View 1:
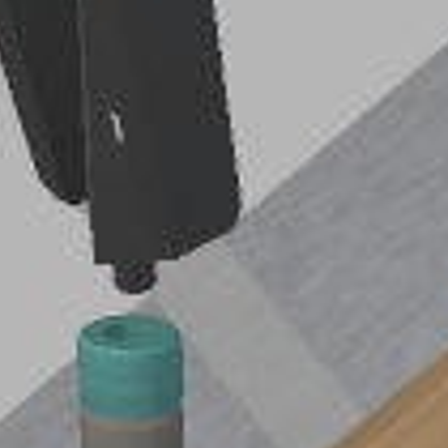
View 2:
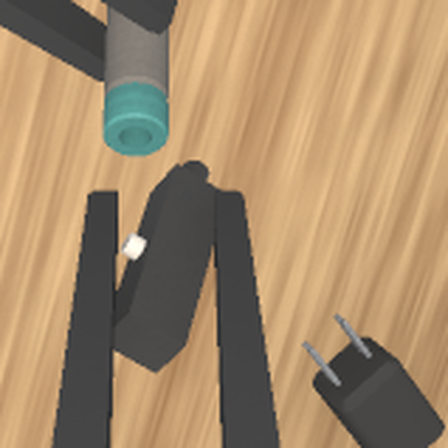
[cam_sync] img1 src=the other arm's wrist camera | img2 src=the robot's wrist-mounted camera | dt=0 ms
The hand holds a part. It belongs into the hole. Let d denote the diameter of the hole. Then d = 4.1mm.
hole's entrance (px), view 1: [129, 331]
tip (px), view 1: [134, 281]
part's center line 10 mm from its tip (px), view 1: [131, 176]
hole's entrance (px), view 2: [135, 137]
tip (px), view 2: [195, 170]
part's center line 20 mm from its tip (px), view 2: [162, 279]
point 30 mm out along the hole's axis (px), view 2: [131, 338]
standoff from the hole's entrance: 0.5 mm
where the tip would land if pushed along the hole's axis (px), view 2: [195, 167]
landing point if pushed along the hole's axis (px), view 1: [134, 288]
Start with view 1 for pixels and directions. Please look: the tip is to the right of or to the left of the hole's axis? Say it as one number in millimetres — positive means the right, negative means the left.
0.5
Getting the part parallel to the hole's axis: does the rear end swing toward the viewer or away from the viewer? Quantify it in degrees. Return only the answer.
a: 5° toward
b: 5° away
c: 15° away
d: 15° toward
c
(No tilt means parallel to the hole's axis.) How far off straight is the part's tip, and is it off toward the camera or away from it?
15°, away from the camera
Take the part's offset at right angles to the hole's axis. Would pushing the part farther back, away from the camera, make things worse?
Yes
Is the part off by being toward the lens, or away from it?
Away from the lens, 9.5 mm.
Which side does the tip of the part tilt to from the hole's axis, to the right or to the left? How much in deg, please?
1° right
